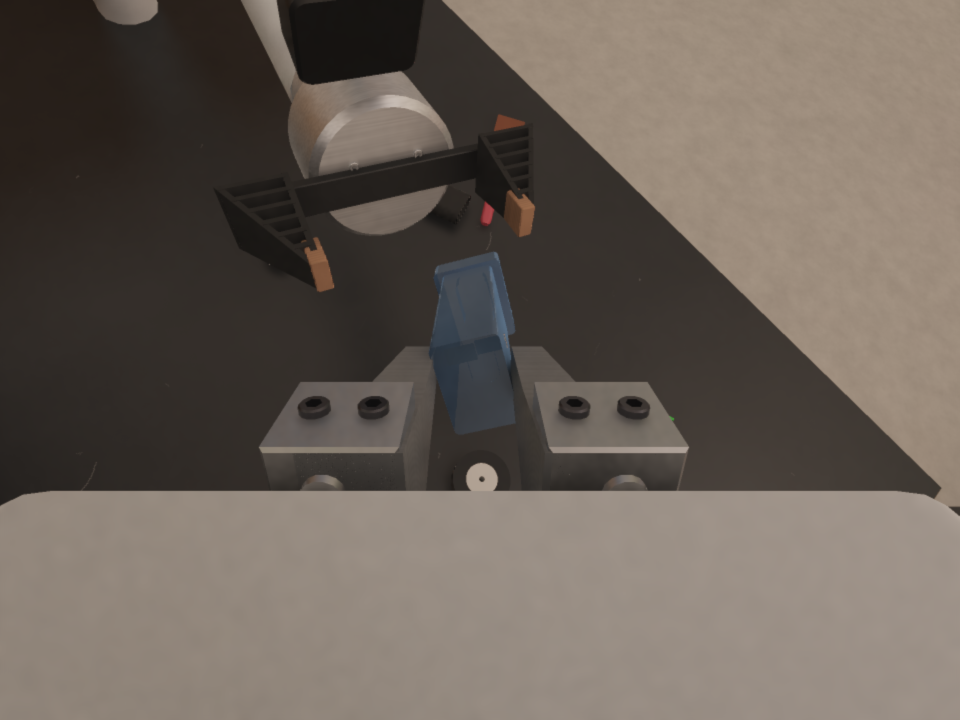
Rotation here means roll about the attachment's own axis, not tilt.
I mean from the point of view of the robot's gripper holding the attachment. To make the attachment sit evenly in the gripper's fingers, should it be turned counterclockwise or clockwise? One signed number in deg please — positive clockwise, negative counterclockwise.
14
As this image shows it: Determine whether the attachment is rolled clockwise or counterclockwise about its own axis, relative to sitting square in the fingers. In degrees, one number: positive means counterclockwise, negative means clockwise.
14
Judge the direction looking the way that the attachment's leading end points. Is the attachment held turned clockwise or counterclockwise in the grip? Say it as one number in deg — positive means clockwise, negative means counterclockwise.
-14
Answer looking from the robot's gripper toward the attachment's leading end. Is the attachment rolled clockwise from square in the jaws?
no
